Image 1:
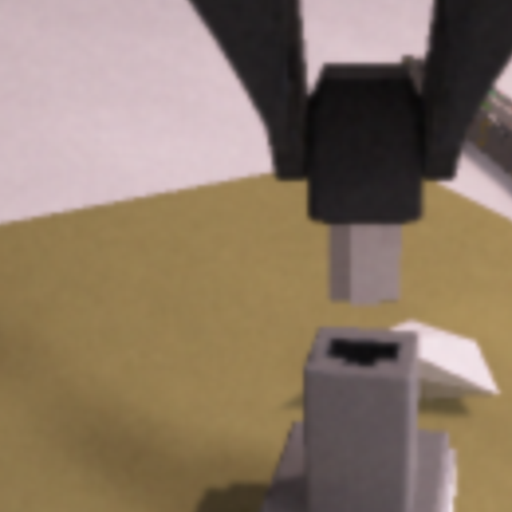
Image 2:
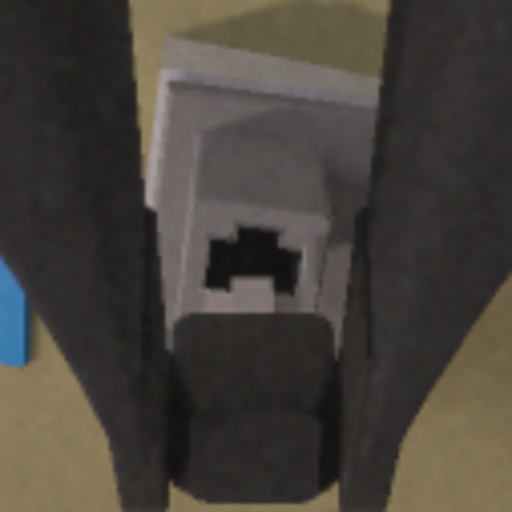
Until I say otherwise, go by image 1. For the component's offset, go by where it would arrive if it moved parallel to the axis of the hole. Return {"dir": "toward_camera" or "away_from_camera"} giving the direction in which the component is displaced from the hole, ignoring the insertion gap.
{"dir": "away_from_camera"}

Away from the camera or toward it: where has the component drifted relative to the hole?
Away from it

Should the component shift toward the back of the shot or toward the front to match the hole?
Toward the front

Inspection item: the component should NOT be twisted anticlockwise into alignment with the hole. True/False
True
